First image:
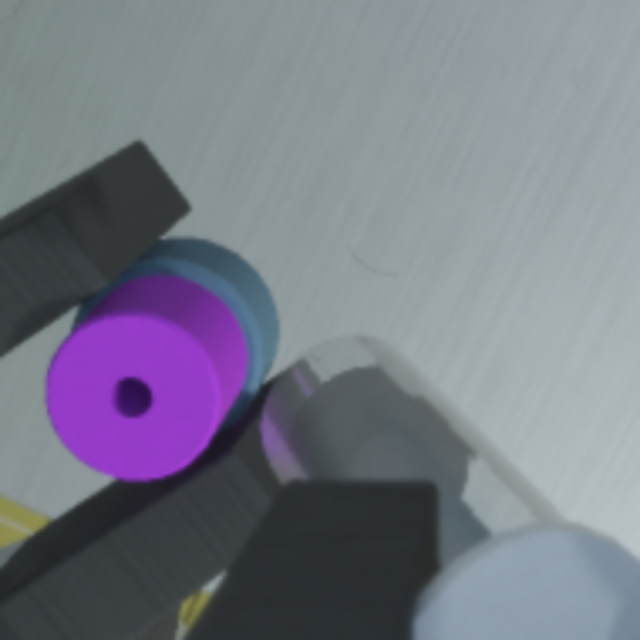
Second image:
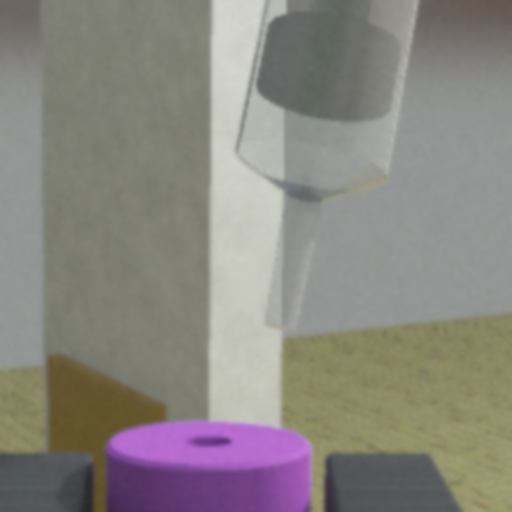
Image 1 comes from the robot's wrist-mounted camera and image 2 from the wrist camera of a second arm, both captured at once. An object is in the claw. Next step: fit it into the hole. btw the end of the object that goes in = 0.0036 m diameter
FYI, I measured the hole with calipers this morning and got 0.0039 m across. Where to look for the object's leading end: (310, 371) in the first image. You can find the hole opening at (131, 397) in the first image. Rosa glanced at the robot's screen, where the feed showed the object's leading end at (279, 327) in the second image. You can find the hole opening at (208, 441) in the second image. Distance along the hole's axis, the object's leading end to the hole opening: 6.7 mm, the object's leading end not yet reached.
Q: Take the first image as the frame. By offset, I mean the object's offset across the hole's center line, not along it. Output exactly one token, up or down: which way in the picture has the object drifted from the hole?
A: up
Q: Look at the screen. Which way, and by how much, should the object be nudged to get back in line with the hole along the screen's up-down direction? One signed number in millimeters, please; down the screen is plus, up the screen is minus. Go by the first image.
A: +4.7 mm
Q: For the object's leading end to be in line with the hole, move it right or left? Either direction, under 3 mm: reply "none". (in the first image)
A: left
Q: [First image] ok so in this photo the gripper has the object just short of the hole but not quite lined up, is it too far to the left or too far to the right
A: too far to the right
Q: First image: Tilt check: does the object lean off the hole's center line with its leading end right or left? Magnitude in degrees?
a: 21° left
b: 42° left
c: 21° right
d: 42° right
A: a
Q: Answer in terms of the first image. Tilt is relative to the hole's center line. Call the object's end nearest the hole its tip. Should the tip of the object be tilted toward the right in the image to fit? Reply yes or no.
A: yes
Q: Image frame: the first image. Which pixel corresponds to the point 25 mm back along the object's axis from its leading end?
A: (376, 456)
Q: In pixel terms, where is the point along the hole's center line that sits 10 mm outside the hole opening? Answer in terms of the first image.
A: (103, 432)
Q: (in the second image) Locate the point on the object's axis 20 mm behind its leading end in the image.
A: (318, 120)
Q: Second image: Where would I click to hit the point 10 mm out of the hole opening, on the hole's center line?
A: (208, 316)
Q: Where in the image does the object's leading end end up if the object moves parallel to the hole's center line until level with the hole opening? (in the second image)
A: (279, 400)
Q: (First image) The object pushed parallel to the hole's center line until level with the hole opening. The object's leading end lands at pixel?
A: (322, 349)
